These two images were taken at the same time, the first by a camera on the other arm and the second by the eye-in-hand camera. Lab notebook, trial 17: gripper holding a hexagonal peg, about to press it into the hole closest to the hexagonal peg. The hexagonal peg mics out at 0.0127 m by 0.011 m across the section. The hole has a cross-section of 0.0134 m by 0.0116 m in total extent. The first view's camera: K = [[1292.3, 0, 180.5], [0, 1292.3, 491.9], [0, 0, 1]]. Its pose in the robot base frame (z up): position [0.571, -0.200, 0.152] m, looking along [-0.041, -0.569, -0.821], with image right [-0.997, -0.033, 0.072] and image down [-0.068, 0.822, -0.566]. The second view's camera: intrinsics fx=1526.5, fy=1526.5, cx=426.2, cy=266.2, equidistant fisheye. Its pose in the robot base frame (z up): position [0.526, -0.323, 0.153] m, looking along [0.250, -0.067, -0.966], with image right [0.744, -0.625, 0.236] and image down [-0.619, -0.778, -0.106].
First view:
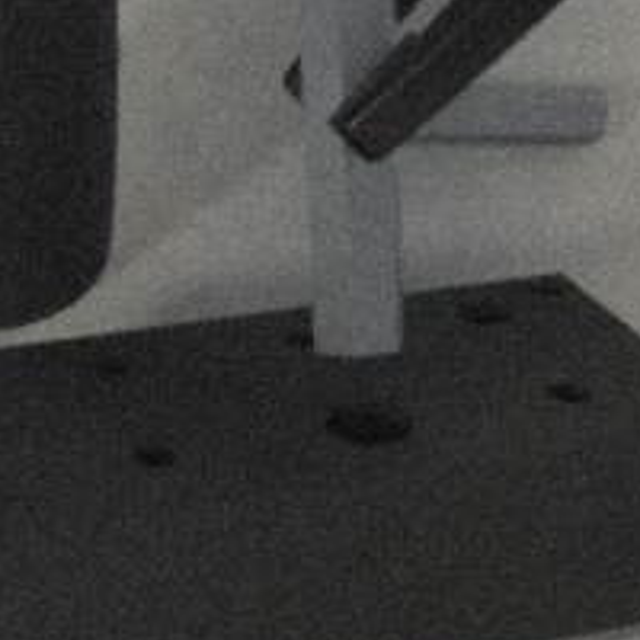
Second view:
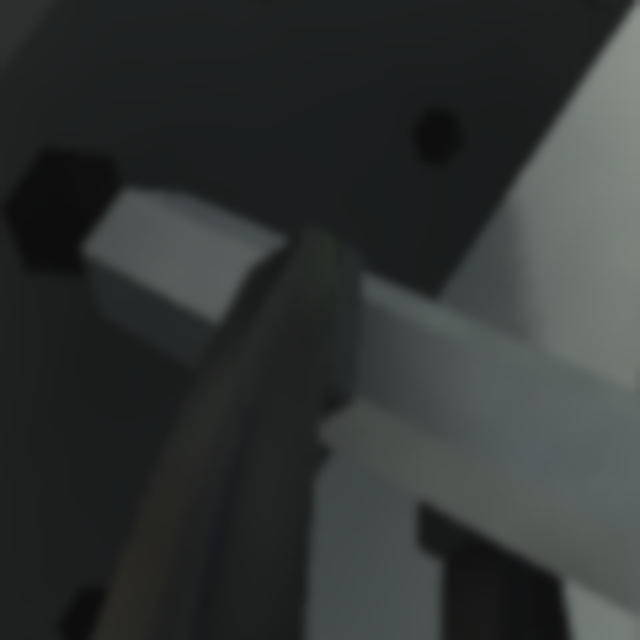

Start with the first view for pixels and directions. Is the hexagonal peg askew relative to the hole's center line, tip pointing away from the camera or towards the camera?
Towards

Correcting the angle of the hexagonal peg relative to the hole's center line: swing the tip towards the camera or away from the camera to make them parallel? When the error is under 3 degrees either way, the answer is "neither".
Away
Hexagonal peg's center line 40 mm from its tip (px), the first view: (348, 31)
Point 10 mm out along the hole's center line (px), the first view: (373, 357)
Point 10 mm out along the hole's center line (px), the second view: (106, 226)
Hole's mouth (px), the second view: (69, 214)
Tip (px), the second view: (143, 254)
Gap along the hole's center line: 9.5 mm
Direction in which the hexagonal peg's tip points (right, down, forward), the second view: [-0.67, -0.28, 0.69]

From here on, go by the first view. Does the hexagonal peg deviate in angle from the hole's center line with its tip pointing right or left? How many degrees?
Right, 5.2 degrees

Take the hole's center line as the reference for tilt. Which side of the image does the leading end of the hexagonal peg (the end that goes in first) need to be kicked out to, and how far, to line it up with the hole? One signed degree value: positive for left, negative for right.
5.2°
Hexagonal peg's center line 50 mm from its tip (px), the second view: (571, 468)

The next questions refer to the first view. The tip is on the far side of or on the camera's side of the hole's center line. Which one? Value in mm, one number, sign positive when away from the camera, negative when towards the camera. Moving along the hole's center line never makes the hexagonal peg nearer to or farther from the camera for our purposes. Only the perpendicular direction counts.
4.1

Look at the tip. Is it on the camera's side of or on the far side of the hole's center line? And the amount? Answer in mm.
Far side, 4.1 mm
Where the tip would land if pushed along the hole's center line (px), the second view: (106, 241)
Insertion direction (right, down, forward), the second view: [-0.53, -0.13, 0.84]
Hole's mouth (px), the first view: (369, 422)
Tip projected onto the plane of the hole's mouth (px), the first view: (356, 407)
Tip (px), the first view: (359, 346)

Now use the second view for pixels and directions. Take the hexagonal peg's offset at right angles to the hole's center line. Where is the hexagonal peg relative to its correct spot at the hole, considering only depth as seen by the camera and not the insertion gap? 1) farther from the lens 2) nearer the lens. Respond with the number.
1

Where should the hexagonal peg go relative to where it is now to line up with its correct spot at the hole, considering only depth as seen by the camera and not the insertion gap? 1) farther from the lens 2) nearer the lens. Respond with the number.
2
